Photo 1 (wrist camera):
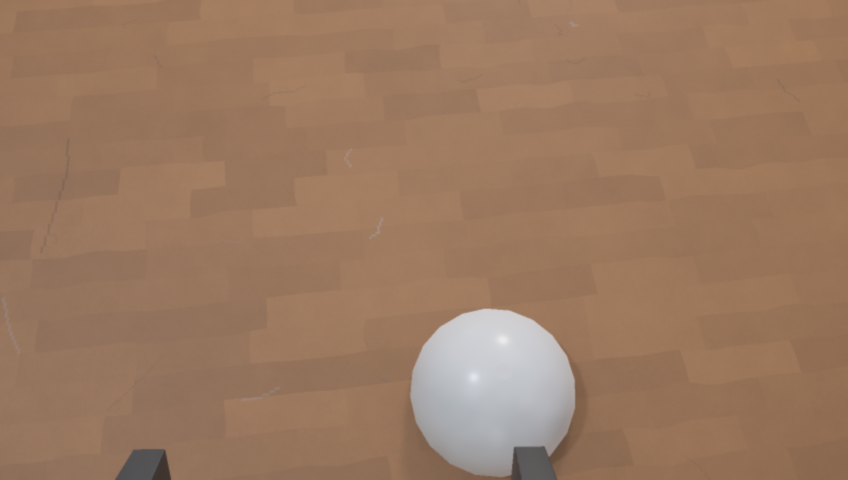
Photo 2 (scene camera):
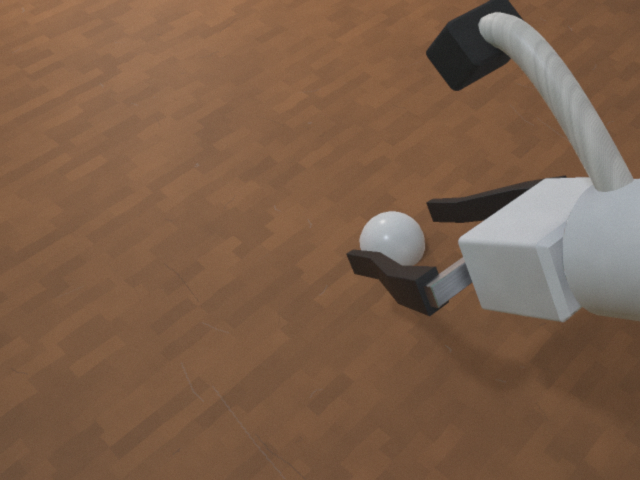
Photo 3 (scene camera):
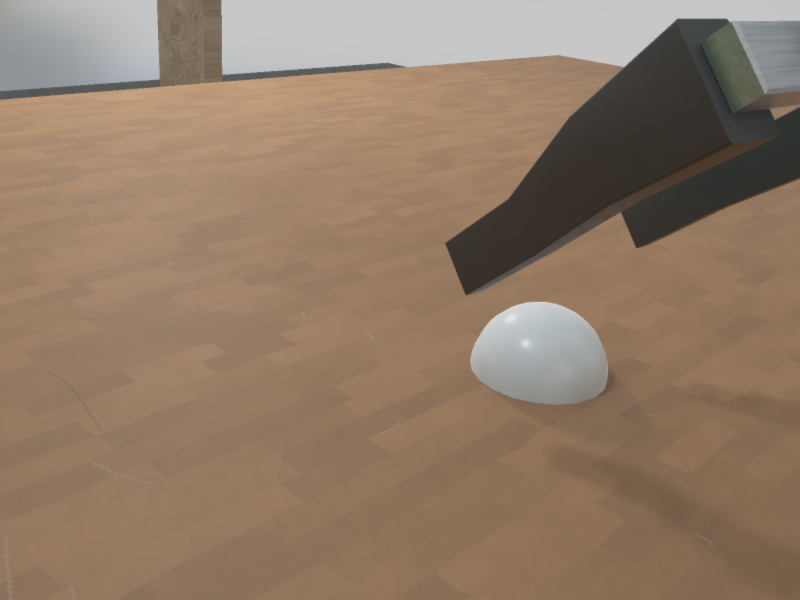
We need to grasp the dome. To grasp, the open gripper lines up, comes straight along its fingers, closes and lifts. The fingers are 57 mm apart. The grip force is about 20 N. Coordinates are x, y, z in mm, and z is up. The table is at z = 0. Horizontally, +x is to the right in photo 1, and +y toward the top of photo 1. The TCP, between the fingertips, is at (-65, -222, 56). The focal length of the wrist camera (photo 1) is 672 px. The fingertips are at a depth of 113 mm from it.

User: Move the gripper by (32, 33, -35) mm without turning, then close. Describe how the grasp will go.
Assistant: It slips out of the fingers as they lift.
